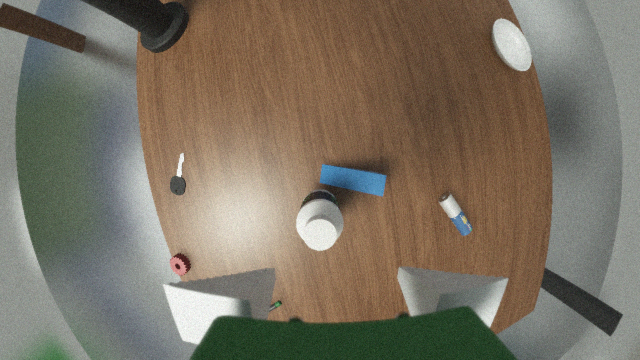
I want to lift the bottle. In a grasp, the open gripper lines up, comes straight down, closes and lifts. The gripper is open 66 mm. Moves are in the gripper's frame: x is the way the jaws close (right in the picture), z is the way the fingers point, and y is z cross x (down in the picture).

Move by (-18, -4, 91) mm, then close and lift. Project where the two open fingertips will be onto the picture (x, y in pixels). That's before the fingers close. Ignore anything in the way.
(274, 219) and (347, 220)

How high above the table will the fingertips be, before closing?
87 mm

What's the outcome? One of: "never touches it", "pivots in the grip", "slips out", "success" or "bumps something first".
success
